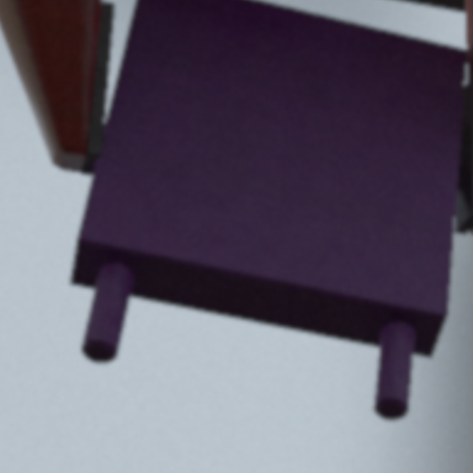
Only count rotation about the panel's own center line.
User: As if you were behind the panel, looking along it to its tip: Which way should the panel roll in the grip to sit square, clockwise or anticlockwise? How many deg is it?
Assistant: anticlockwise, 4 deg
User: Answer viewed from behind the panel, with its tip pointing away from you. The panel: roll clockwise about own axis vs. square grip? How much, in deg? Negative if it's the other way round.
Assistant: +4
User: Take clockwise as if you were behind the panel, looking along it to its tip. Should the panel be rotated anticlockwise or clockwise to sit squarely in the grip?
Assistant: anticlockwise
